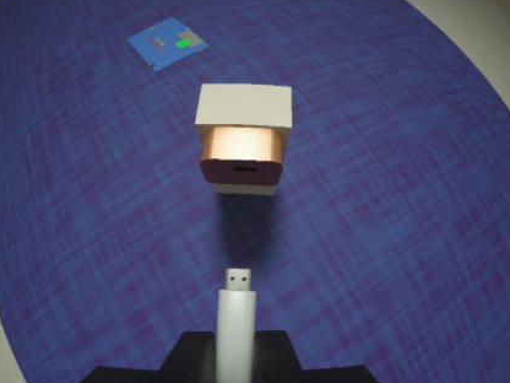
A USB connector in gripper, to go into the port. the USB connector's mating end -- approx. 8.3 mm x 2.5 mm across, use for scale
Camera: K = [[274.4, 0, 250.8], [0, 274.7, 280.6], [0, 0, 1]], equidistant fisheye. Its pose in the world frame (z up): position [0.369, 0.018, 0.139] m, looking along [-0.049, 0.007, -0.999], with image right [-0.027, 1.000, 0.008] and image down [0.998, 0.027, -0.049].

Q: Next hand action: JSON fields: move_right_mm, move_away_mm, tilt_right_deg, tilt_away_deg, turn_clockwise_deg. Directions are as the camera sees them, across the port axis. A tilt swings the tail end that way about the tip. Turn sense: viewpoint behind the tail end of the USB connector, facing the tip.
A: {"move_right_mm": 0.3, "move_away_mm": 0.0, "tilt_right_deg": 0, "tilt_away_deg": 0, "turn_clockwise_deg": 0}
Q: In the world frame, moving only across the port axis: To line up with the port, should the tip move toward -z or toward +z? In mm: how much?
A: 0.0 mm
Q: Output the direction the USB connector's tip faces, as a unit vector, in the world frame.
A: [-1.00, 0.02, 0.00]
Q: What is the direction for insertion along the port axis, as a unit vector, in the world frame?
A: [-1.00, 0.02, 0.00]
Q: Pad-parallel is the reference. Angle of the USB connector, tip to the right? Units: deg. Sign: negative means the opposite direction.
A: 4
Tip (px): [238, 268]
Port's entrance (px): [245, 169]
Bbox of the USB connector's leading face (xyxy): [226, 267, 251, 269]
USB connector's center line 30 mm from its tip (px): [234, 361]
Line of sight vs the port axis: 64°
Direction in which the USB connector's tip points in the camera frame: [0.05, -1.00, 0.05]
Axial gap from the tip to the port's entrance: 34.6 mm
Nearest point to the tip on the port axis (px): [239, 268]
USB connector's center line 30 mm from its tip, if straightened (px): [234, 361]
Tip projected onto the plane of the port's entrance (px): [244, 169]
